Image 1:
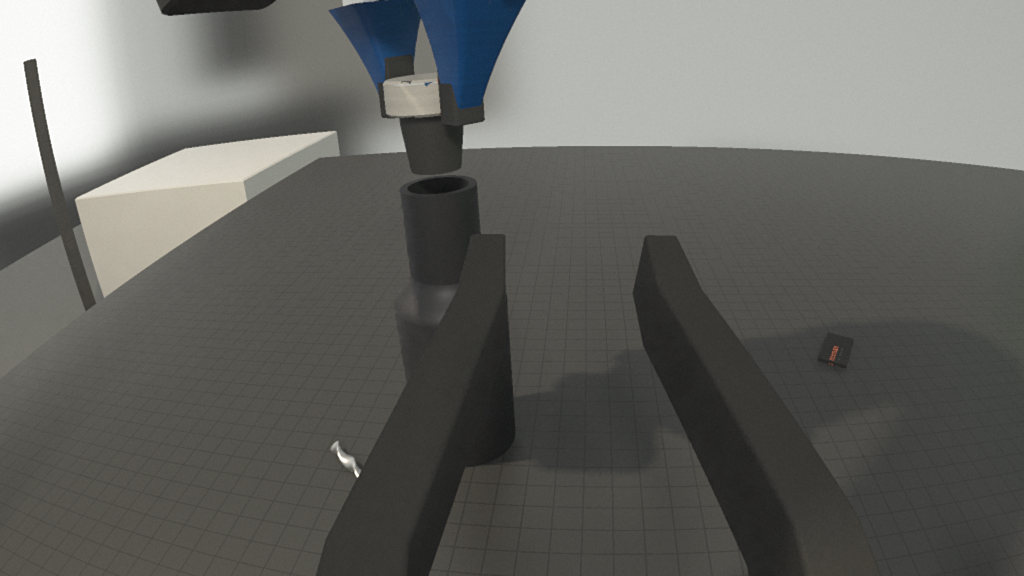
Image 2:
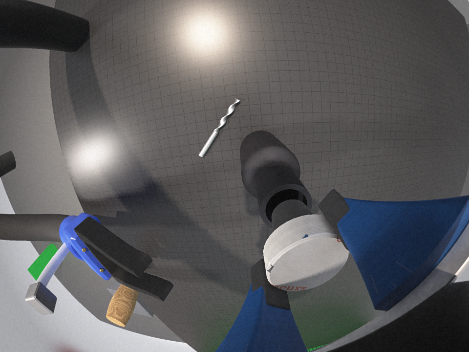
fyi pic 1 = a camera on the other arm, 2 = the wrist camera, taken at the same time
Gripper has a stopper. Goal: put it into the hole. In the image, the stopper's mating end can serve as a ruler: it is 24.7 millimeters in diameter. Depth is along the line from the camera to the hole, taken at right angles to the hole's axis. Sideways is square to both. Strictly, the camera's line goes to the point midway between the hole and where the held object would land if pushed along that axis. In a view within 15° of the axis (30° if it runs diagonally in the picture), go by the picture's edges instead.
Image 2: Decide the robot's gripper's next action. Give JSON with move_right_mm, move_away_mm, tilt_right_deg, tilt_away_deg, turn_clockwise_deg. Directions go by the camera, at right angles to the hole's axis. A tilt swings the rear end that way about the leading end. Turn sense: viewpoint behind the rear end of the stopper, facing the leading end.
{"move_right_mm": 0.0, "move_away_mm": 0.1, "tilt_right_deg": 0, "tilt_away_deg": 0, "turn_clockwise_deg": 0}
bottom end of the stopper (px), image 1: (436, 168)
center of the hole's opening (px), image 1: (438, 185)
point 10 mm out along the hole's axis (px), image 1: (435, 160)
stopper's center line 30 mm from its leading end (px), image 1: (429, 93)
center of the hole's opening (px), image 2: (286, 208)
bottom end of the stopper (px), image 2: (289, 215)
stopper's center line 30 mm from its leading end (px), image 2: (306, 256)
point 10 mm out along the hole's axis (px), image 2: (291, 218)
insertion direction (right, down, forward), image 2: [0.01, -0.39, 0.92]
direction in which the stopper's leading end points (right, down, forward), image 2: [0.01, -0.38, 0.92]
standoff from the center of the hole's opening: 6.9 mm
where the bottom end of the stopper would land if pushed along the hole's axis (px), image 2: (286, 208)
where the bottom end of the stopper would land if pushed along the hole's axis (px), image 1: (438, 185)
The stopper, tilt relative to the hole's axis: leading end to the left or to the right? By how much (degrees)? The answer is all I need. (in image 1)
0.0 deg
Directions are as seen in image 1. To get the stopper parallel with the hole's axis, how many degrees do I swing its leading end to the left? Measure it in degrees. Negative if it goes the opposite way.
0.0
